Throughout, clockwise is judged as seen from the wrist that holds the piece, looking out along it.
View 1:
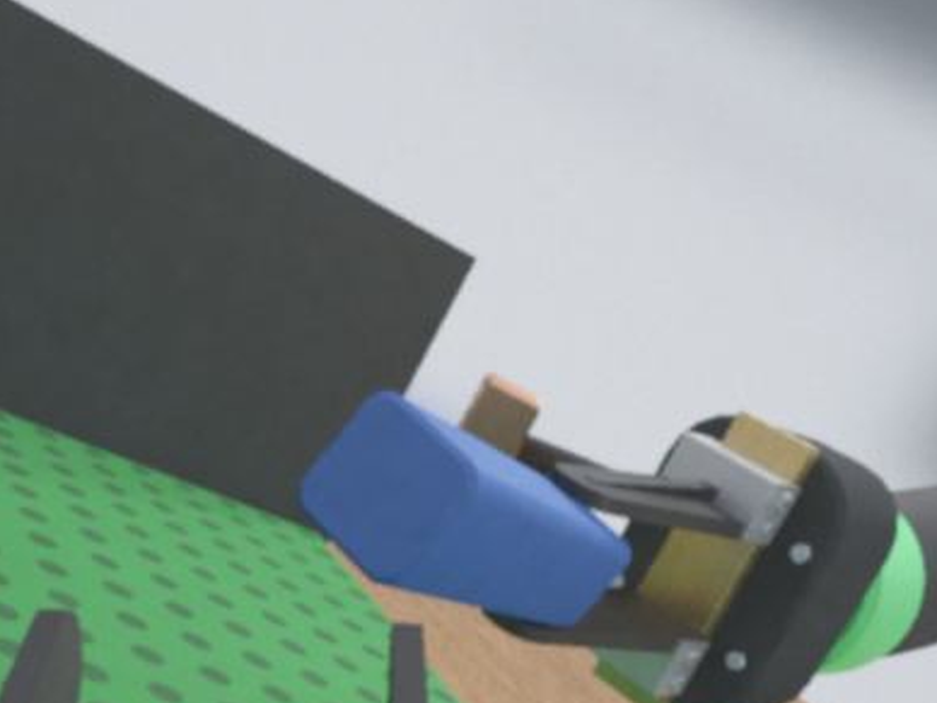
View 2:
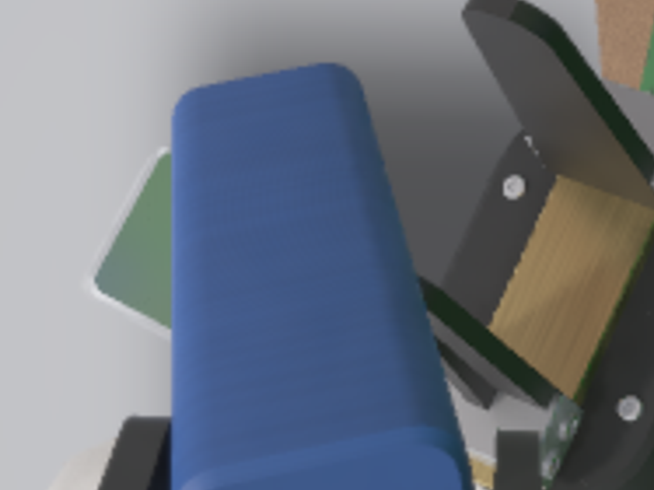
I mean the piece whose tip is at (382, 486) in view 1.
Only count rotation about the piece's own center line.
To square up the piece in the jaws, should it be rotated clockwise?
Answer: yes
